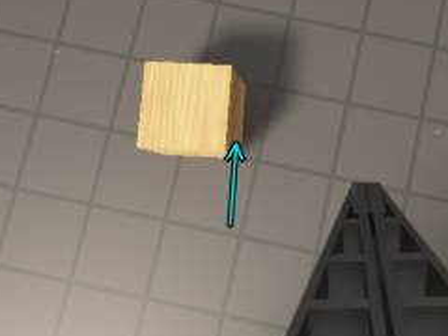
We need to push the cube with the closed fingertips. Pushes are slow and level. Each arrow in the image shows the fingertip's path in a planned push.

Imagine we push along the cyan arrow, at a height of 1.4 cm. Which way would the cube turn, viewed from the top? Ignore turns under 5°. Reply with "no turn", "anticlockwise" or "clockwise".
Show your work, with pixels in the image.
The push goes from [230, 225] to [236, 144].
In the image, it goes mostly up.
The center of mass is at [196, 113]. Projected to the push's height, it's at [200, 116].
The push's line passes right of the center of mass.
Pushing up, right of the center of mass, turns it counterclockwise.
Answer: anticlockwise
